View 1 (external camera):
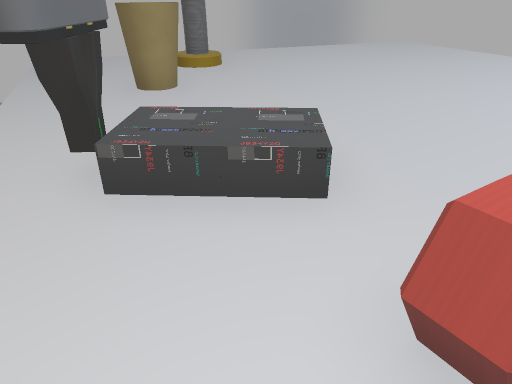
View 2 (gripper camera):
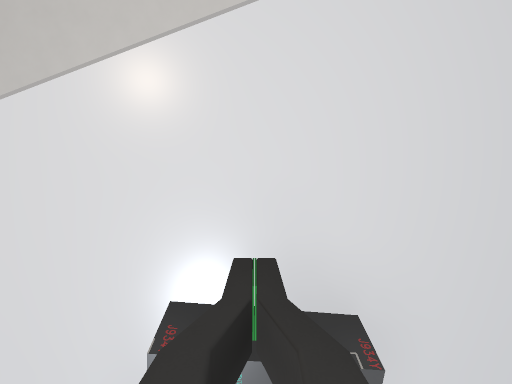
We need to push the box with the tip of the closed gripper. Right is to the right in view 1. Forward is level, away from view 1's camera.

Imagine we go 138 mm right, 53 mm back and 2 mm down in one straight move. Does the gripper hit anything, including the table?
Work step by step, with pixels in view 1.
Path of the gripper's tip: (89, 147) to (284, 181)
Height above the table: 18 mm to 16 mm
After 13 mm, a finger hits the box at (110, 131).
Answer: Yes.
